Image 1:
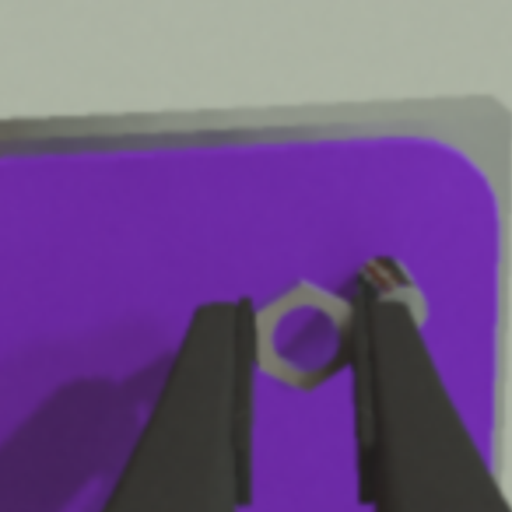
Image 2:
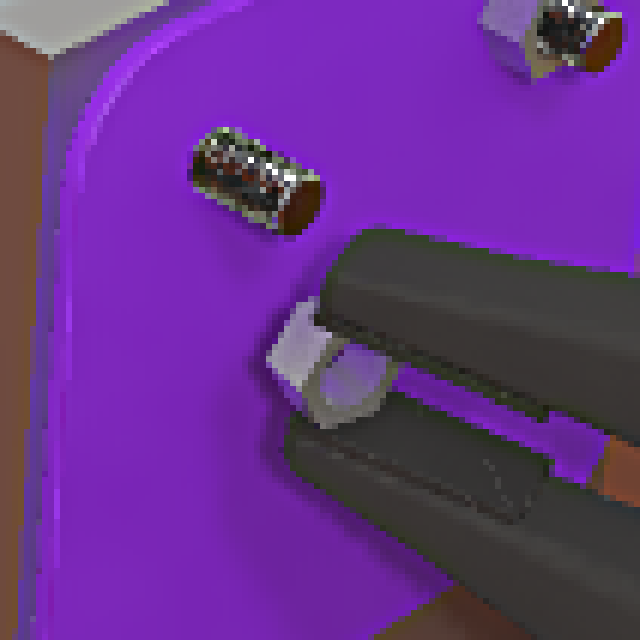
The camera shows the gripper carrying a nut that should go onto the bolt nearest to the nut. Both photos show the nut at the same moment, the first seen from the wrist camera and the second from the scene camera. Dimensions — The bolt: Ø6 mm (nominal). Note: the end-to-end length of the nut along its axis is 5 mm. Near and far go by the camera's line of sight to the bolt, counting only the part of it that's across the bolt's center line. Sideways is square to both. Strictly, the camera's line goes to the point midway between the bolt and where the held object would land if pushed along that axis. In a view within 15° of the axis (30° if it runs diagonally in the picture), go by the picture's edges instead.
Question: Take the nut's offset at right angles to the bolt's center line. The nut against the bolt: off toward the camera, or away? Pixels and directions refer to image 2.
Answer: away
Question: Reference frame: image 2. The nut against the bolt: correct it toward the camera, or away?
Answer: toward the camera
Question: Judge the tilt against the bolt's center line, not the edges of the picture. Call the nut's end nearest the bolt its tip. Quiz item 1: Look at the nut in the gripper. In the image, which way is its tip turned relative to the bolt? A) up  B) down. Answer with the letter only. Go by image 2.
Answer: A
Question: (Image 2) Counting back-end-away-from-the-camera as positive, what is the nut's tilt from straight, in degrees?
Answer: -10 degrees
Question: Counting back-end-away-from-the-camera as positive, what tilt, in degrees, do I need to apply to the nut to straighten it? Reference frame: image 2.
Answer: 10 degrees
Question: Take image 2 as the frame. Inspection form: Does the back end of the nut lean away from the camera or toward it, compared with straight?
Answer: The back end leans 10° toward the camera.
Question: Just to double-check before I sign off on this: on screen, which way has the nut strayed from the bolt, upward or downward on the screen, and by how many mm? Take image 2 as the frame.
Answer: Downward, 8.9 mm
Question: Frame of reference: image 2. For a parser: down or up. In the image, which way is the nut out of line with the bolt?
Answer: down
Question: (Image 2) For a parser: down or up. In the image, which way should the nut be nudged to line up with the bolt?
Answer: up
